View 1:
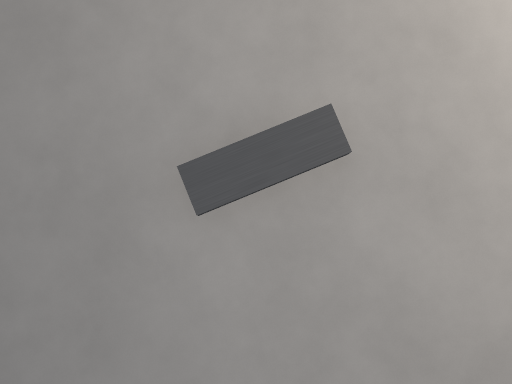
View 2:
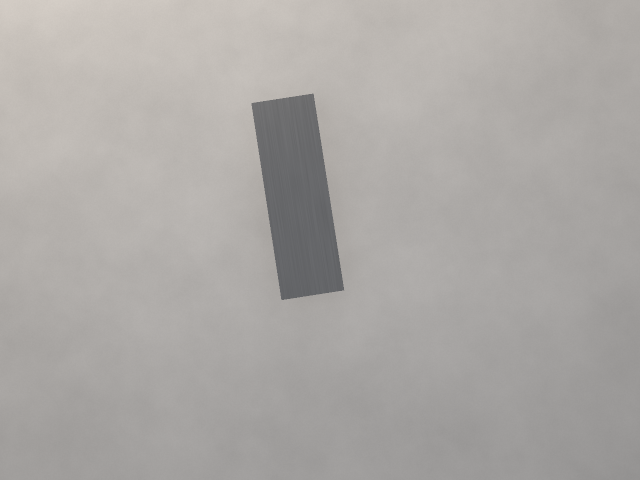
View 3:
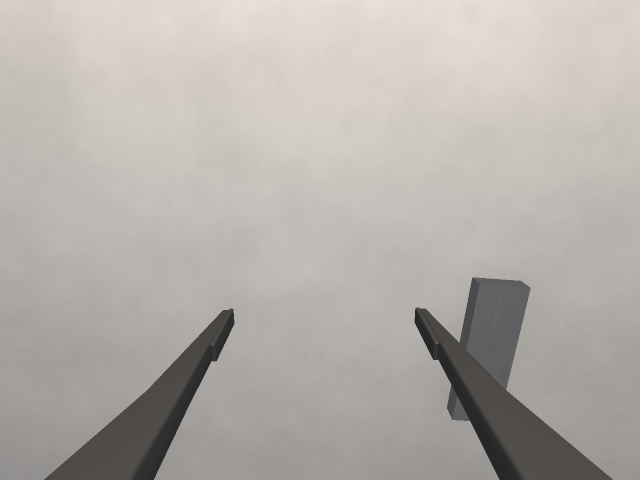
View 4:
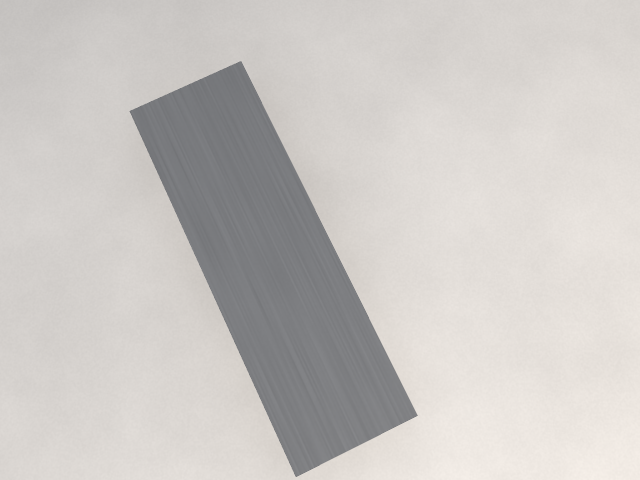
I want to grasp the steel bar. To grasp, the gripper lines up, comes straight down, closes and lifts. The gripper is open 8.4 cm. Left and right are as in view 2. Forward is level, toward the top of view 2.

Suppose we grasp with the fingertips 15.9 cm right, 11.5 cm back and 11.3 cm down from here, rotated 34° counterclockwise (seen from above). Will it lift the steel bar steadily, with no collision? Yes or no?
No
